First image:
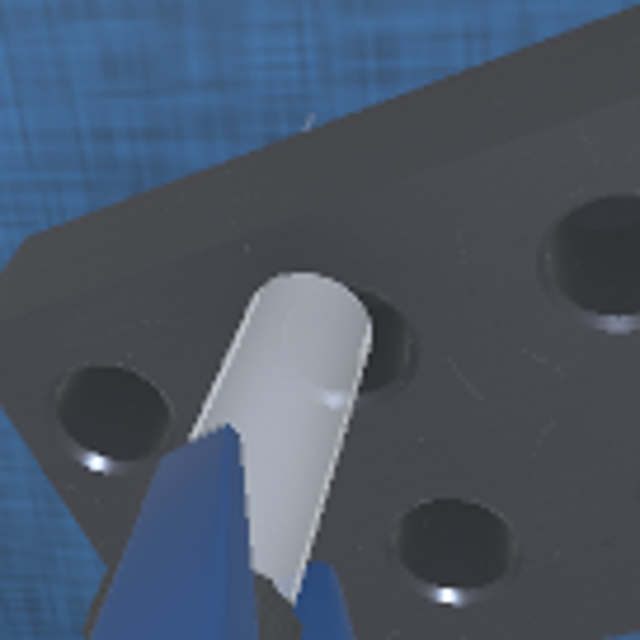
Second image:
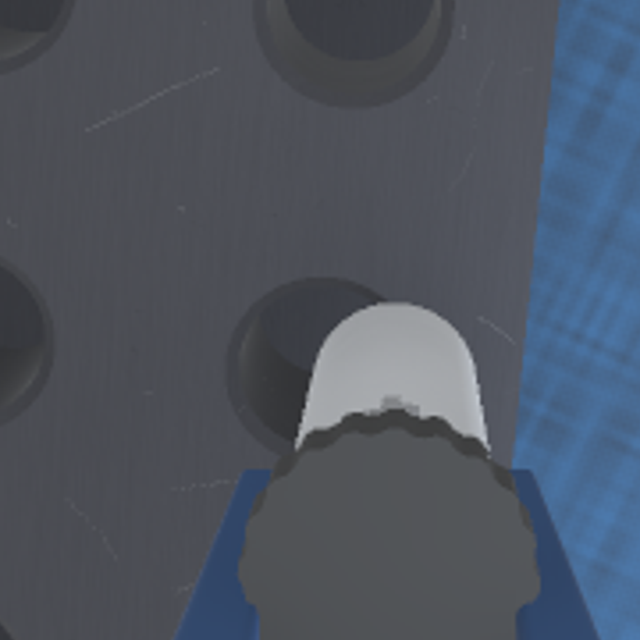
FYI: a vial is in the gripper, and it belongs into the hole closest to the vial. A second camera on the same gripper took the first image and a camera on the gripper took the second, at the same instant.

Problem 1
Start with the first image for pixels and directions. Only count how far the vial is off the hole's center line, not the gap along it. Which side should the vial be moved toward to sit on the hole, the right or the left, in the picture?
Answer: right

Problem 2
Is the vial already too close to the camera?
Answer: Yes

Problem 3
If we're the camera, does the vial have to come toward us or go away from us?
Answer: away from us

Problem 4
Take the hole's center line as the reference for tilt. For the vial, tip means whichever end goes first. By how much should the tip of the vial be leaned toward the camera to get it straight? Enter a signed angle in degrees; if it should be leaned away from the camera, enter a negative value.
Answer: -4°

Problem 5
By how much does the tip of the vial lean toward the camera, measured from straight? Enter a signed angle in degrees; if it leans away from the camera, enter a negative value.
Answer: 4°

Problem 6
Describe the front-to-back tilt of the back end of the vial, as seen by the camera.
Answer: Leaning away from the camera

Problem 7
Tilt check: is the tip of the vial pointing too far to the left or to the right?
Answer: right

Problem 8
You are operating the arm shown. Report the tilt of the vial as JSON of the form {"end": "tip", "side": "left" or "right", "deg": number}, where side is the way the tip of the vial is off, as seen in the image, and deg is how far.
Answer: {"end": "tip", "side": "right", "deg": 4}
